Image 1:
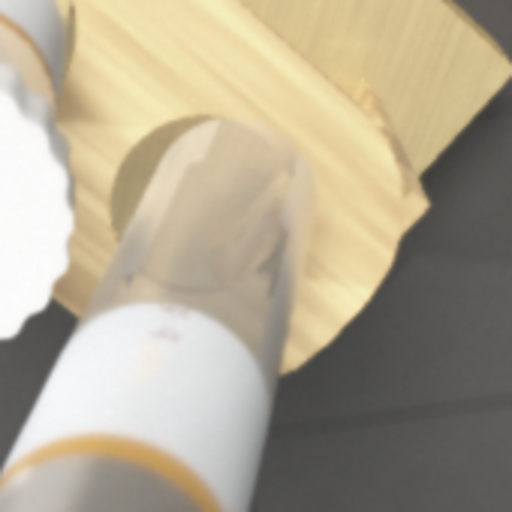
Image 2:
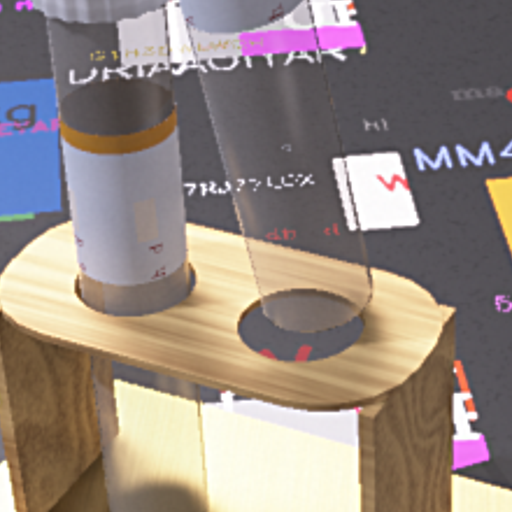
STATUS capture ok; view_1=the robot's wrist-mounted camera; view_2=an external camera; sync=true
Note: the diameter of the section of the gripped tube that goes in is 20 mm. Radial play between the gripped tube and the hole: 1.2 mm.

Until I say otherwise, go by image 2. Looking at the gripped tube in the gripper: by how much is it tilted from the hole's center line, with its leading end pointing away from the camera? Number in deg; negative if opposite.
2

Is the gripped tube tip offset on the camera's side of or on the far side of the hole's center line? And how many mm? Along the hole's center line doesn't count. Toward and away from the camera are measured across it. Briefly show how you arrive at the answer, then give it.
Image 2: leading end at [319, 300], hole at [300, 324]
Image 1: leading end at [235, 198], hole at [201, 206]
Let g be the gap along the axis, d the offset away from image 2's camera, and s the offset to the right in image 2
s ≈ 3.5 mm
In image 2 it looks 4.1 mm out along the axis: 0.82 g + 0.58 d = 4.1
In image 1 it looks -0.4 mm out along the axis: 0.32 g - 0.9 d + 0.31 s = -0.4
Solving: g = 3.1 mm, d = 2.7 mm
So: 2.7 mm to the far side

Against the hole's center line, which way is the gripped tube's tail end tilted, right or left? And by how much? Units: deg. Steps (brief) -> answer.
Leading end at [319, 300]
50 mm back along its center line: [258, 54]
If it were straight, that would be at [309, 42]
The difference has a component of 51.9 px left
At about 6.25 px/mm, that's 51.9 / 6.25 = 8.3 mm
Its tail end leans asin(8.3 / 50) = 10° that way, so its leading end points right
So: 10° left
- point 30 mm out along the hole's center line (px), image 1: [211, 297]
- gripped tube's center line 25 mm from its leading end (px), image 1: [208, 272]
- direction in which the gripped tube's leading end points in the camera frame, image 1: [0.17, -0.53, 0.83]
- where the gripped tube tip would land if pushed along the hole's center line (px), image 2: [319, 314]
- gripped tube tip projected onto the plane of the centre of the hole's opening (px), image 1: [234, 190]
